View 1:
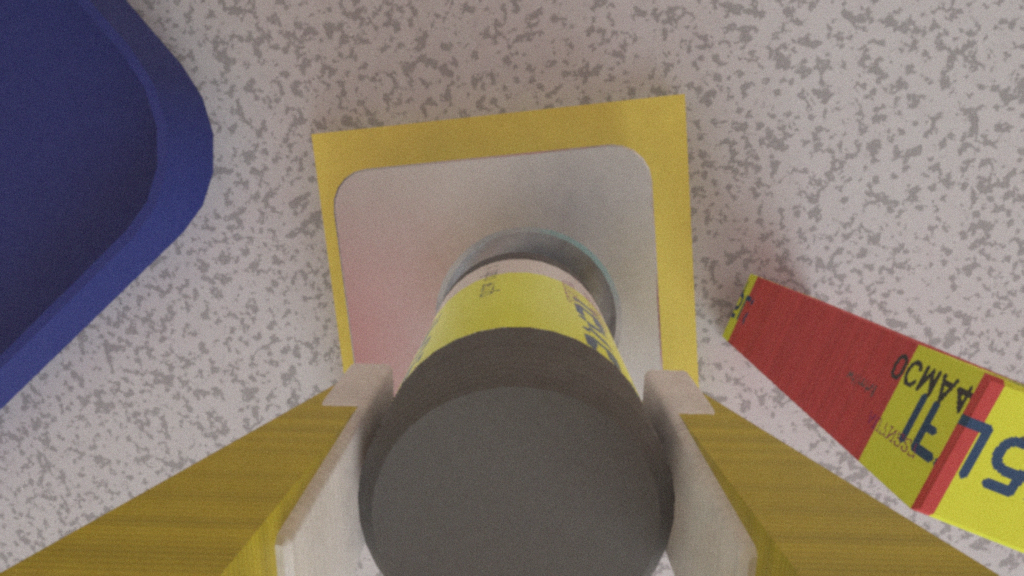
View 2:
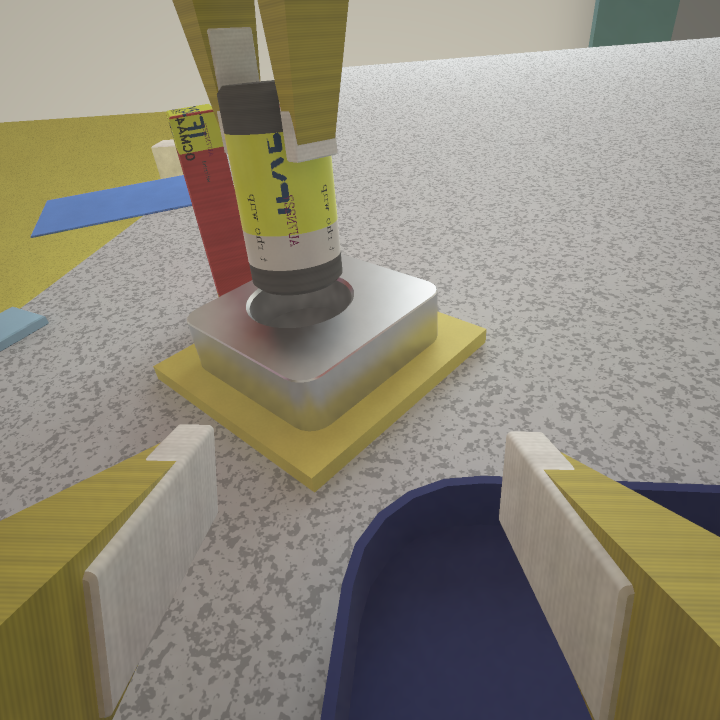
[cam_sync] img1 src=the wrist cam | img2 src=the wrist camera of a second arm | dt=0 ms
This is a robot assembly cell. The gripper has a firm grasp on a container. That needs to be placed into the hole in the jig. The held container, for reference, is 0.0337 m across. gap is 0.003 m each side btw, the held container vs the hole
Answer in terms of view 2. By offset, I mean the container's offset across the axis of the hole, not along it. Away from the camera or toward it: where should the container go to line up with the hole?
Away from it

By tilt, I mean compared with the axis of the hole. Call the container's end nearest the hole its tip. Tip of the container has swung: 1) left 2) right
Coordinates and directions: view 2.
1

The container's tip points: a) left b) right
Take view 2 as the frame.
a

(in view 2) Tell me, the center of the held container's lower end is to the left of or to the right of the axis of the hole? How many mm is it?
1 mm right

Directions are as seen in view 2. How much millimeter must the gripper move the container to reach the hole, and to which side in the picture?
1 mm to the left

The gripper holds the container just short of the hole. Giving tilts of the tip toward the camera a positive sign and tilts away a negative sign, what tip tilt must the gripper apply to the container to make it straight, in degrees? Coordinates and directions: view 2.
-6.3°

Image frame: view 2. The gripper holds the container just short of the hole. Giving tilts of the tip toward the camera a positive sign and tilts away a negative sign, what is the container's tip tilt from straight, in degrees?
+6.3°
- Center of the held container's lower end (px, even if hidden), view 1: [519, 329]
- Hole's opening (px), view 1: [527, 321]
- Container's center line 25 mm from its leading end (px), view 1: [518, 373]
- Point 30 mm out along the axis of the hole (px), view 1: [515, 356]
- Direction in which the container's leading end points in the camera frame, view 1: [0.02, -0.23, 0.97]
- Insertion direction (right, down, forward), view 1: [0.09, -0.15, 0.98]
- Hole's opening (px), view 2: [300, 298]
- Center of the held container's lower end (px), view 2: [298, 279]
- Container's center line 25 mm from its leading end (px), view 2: [288, 212]
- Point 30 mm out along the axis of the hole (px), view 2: [286, 223]
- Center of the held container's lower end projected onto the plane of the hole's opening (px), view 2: [301, 299]
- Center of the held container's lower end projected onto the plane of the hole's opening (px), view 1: [522, 321]
